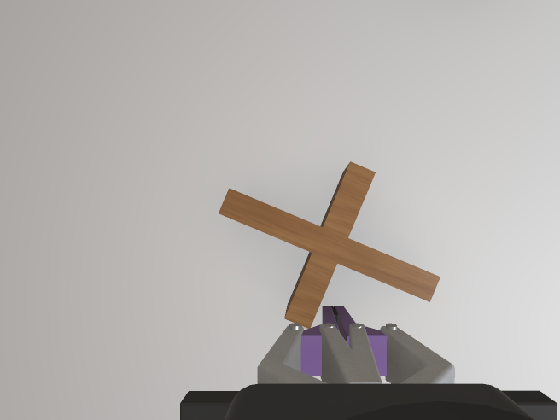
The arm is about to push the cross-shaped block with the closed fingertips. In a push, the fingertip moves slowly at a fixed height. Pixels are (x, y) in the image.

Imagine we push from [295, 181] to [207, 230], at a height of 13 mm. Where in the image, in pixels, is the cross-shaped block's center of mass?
[327, 243]

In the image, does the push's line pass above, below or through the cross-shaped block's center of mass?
Above it

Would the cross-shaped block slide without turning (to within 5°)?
No.
